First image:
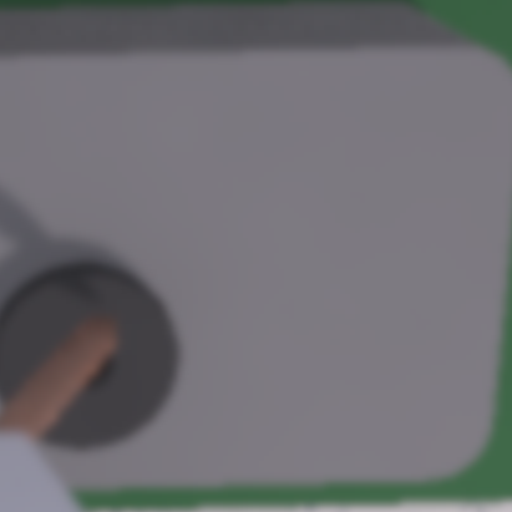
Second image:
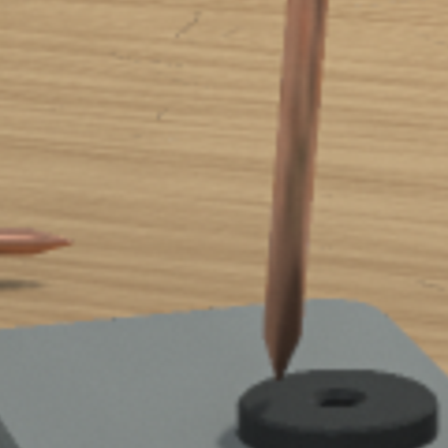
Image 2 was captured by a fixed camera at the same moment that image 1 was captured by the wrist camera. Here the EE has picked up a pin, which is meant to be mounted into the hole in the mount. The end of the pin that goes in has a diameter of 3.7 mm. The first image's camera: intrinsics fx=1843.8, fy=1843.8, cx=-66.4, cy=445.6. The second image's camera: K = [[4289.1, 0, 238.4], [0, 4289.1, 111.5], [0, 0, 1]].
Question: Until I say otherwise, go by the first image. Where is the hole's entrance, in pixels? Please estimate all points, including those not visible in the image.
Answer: (84, 363)

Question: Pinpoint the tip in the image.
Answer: (113, 319)

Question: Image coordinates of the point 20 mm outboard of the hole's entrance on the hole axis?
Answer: (106, 438)

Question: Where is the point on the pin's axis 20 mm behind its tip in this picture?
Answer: (55, 383)

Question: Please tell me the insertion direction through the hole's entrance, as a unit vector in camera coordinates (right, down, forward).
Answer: [-0.02, -0.37, 0.93]

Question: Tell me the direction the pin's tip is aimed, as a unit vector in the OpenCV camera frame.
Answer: [0.34, -0.34, 0.88]

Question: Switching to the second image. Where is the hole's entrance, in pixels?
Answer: (337, 397)

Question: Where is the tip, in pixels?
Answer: (278, 379)

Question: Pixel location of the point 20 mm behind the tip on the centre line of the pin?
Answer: (291, 207)

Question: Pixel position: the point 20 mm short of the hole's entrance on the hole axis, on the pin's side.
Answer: (334, 192)

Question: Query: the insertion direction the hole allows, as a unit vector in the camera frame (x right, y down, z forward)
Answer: [0.02, 0.97, 0.25]

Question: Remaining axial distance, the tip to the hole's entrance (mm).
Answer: 1.5 mm

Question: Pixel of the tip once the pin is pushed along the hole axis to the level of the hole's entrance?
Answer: (278, 395)

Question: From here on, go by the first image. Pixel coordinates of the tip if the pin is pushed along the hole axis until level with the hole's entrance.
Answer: (111, 314)

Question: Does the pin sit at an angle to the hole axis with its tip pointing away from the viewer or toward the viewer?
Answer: Away

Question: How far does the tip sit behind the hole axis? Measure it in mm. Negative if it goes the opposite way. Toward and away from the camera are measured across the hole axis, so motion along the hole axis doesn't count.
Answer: -4.0

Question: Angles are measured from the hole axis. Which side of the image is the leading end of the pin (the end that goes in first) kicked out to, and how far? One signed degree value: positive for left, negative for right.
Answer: -19°

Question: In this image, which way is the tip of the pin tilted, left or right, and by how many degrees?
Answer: Right, 19 degrees

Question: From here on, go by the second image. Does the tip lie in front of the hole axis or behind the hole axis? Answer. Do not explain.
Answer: Behind

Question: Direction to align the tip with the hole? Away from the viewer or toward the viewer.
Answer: Toward
